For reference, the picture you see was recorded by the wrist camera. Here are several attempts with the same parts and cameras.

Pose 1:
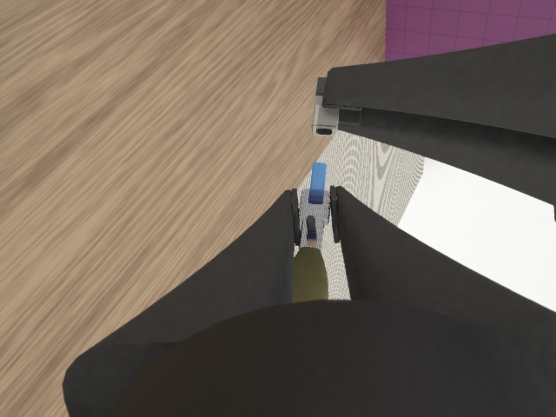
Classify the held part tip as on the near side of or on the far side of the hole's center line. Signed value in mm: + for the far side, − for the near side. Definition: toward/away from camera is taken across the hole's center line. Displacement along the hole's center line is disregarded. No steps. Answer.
+6.0
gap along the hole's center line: 10.4 mm

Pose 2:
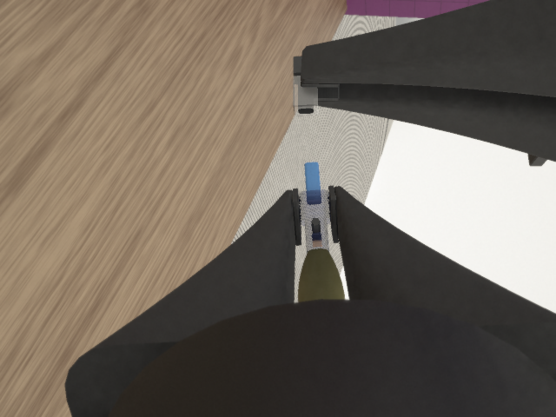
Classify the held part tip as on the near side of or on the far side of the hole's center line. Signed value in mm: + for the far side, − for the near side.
+3.0
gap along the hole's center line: 20.7 mm

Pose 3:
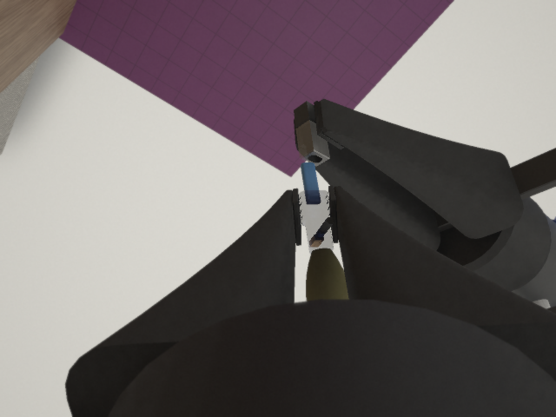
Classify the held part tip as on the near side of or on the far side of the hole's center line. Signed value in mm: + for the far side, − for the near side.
+0.3
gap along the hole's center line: 1.7 mm

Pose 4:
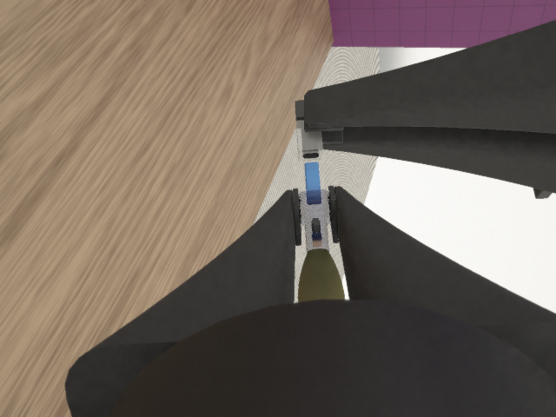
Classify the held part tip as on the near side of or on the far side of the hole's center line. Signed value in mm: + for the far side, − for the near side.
0.0
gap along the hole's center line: 3.5 mm
